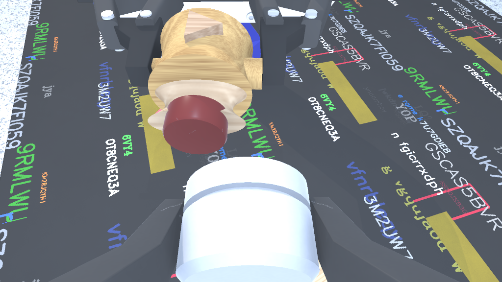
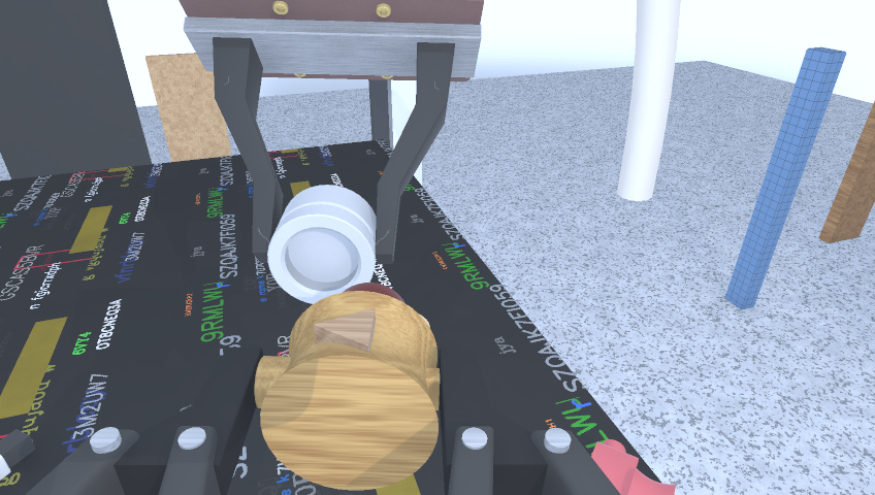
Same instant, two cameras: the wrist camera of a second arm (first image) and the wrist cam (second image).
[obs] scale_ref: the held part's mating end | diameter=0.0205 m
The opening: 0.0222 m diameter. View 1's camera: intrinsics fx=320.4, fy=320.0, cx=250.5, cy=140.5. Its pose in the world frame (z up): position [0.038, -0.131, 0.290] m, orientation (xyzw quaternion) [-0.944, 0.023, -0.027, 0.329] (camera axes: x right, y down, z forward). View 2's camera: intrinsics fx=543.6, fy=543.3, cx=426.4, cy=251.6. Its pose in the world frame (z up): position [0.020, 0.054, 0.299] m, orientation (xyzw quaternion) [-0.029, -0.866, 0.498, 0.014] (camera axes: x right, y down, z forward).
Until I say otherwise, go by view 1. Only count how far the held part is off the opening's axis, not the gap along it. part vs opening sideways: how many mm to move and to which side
15.9 mm, right

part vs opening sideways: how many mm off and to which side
15.9 mm, left

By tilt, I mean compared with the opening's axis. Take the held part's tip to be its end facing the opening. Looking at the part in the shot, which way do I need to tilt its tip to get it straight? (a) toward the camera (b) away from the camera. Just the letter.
a
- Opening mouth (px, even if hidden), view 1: [246, 190]
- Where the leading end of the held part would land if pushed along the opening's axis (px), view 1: [188, 197]

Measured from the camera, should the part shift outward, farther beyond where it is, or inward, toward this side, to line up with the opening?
Inward

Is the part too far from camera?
Yes
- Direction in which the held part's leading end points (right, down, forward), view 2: [0.01, -0.44, 0.90]
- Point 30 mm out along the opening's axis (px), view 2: [304, 323]

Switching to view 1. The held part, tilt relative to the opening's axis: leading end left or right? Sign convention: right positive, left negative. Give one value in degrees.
-2

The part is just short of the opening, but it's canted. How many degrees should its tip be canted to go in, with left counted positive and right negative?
-2°
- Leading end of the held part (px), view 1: [194, 138]
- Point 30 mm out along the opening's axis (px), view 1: [245, 109]
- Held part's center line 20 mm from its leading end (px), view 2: [362, 358]
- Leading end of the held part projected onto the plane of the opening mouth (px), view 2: [375, 272]
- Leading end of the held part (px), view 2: [371, 313]
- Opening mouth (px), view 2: [321, 262]
